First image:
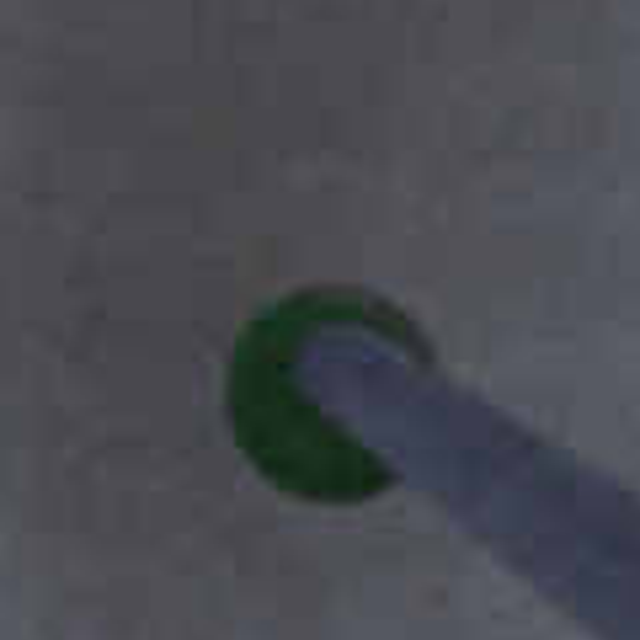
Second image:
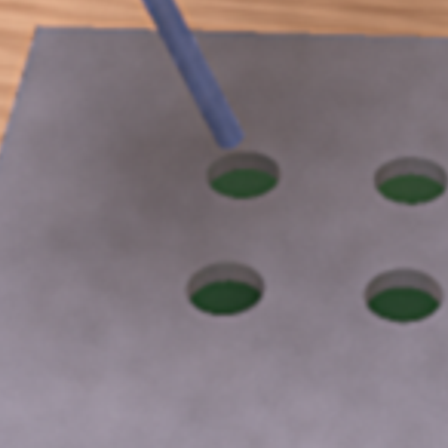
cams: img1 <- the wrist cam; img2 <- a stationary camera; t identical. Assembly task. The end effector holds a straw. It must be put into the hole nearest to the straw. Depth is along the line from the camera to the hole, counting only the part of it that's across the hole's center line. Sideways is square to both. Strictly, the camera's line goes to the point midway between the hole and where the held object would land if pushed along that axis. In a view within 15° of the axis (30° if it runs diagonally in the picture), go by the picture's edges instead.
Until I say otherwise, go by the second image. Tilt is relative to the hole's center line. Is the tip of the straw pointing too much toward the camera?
No
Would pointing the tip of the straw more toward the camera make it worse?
No
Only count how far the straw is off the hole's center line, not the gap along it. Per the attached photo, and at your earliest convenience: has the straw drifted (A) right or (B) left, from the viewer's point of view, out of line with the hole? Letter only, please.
B
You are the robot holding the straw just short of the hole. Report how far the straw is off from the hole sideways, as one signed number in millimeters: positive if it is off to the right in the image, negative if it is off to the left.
-2 mm
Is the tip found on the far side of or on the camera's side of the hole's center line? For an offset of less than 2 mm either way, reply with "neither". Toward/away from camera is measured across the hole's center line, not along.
neither
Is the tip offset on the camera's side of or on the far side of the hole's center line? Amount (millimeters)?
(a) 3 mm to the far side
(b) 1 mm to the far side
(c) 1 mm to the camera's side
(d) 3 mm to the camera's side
b
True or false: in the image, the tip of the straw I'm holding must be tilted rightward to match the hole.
False
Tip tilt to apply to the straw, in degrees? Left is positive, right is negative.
+17°
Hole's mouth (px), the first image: [334, 393]
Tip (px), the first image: [340, 367]
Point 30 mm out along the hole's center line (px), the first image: [508, 303]
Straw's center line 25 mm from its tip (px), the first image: [396, 407]
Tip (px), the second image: [230, 137]
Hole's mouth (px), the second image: [243, 175]
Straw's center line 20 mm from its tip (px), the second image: [197, 75]
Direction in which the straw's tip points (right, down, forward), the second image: [0.32, 0.75, 0.58]
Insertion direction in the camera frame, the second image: [0.03, 0.89, 0.45]
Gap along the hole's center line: 9 mm
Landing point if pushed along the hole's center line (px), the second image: [231, 171]
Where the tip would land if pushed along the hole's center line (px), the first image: [296, 391]
